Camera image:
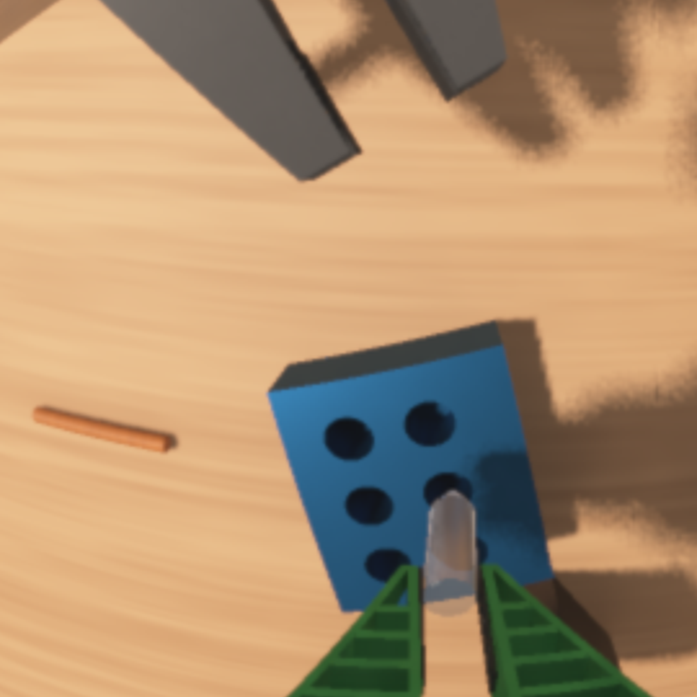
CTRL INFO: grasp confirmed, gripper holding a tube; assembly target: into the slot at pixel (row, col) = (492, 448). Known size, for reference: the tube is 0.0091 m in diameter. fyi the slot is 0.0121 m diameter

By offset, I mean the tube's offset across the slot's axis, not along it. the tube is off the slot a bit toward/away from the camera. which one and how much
toward, 7.6 mm
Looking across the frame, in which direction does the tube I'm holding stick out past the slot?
To the right.
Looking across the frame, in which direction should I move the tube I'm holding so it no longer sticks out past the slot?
To the left.
